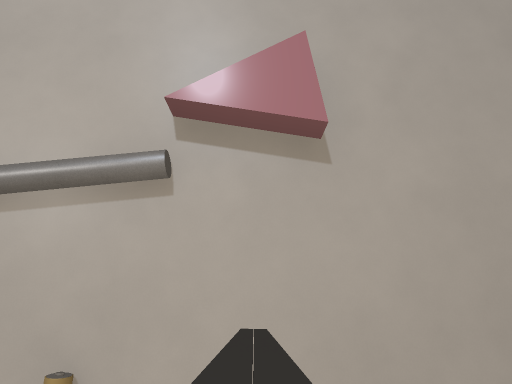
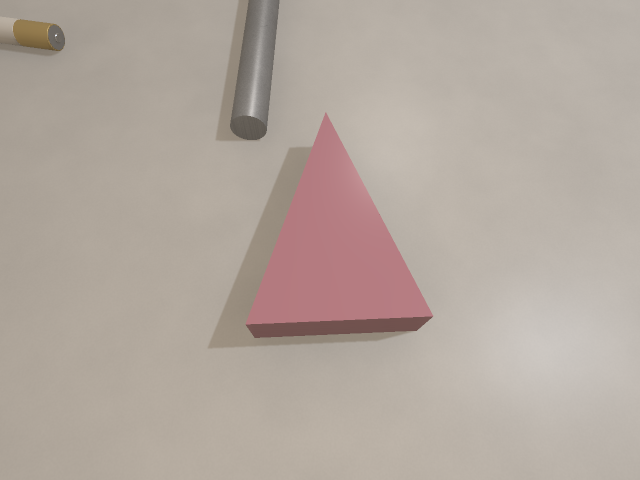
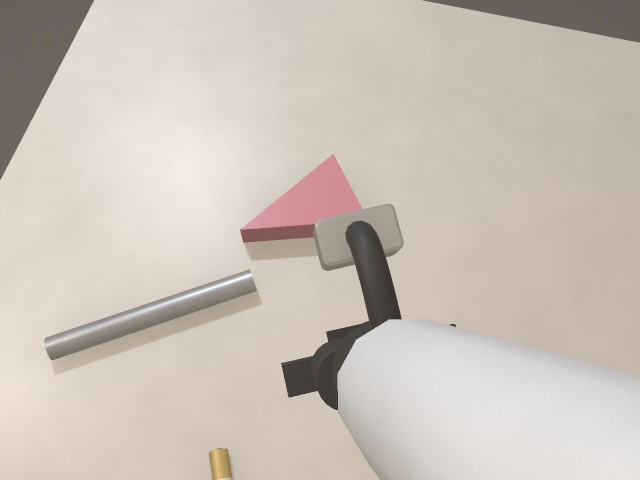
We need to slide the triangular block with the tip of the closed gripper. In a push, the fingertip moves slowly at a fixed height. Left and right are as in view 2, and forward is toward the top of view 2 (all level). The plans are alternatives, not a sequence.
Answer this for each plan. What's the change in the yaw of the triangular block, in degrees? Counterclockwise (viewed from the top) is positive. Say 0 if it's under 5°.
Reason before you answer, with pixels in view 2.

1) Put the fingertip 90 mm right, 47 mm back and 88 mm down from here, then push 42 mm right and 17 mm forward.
Center of mass: (333, 251)
Path: (200, 300) to (303, 262)
The line of the push goes through the center of mass.
The fingertip meets that side 38° from head-on, so it slides along it, and the force ends up right of the center of mass.
That turns it counterclockwise.
Answer: 9

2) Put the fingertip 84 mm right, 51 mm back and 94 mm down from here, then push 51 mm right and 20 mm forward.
Center of mass: (333, 251)
Path: (189, 311) to (310, 266)
The line of the push goes through the center of mass.
The fingertip meets that side 38° from head-on, so it slides along it, and the force ends up right of the center of mass.
That turns it counterclockwise.
Answer: 8

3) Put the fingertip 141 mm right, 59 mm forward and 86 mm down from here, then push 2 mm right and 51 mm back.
Center of mass: (333, 251)
Path: (323, 101) to (328, 184)
The line of the push goes through the center of mass.
That leaves almost no lever to turn it.
Answer: 0
